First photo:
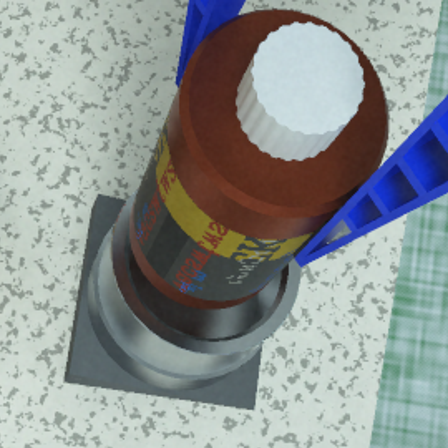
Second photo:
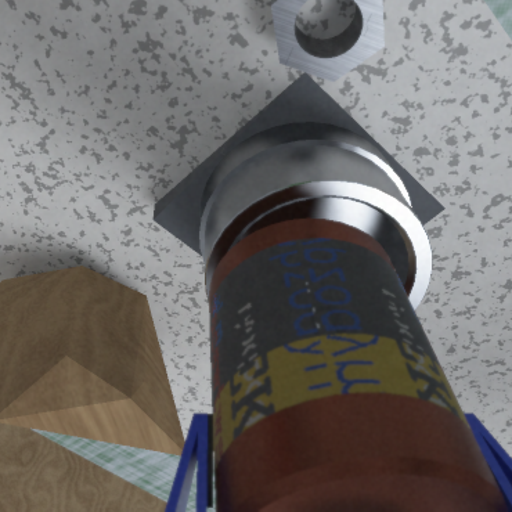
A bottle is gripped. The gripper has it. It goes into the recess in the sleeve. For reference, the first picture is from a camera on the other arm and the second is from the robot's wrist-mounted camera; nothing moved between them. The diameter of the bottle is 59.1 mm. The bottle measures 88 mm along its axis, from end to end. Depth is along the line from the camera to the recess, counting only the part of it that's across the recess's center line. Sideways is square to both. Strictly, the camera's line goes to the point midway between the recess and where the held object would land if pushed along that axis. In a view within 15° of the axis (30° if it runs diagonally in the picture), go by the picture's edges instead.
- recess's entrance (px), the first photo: [207, 259]
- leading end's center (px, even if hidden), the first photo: [205, 234]
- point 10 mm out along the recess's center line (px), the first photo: [217, 246]
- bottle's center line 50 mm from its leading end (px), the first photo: [253, 161]
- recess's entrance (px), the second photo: [318, 279]
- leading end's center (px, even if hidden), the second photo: [300, 289]
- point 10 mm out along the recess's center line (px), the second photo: [323, 299]
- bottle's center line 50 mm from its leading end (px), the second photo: [334, 432]
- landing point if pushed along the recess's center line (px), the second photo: [297, 277]
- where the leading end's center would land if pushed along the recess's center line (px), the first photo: [200, 242]

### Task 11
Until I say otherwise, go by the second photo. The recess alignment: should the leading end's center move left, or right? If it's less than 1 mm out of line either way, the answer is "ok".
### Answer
right

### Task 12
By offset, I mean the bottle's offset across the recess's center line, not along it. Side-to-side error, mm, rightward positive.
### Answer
-6.4 mm

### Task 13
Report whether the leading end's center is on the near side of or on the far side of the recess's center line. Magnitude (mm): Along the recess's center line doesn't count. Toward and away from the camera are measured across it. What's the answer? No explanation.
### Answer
near side, 3.2 mm

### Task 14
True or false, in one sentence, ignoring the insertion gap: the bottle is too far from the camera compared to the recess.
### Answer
False, it is not too far from the camera.

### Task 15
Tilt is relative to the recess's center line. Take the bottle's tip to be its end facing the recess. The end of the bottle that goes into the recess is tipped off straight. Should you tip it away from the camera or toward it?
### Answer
away

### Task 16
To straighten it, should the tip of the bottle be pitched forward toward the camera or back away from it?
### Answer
The tip should be pitched back away from the camera.
